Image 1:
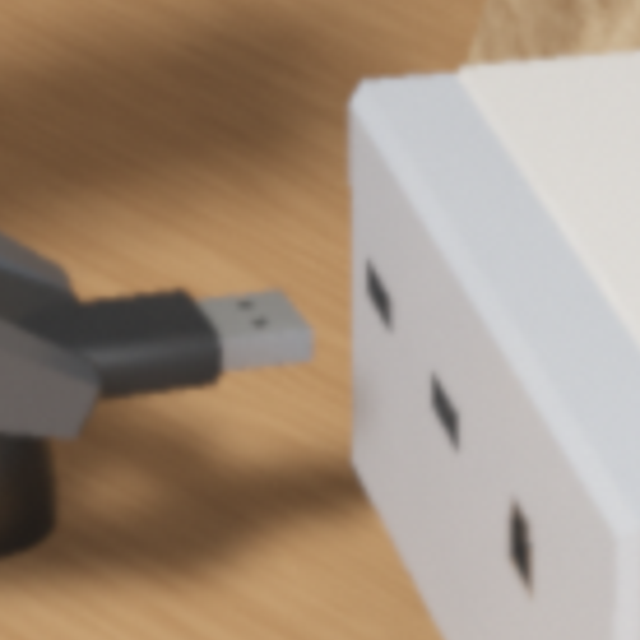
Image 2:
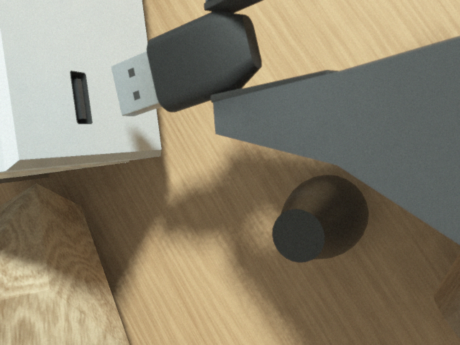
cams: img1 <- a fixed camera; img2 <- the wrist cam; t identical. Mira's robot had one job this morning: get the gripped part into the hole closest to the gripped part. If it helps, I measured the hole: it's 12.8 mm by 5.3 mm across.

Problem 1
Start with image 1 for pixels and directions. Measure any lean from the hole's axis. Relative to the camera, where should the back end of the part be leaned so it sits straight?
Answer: Away from the camera

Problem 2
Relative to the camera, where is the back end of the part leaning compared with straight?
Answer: Toward the camera

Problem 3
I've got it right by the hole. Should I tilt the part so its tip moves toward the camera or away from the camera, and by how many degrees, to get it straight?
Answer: Tip toward the camera, 7°

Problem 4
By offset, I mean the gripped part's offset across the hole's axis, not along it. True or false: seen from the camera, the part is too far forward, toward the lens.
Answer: False

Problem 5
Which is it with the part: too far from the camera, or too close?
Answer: Too far from the camera, 1.4 mm.

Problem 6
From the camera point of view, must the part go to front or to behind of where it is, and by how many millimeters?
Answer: To front, 1.4 mm

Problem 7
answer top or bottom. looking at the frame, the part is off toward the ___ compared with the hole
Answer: bottom
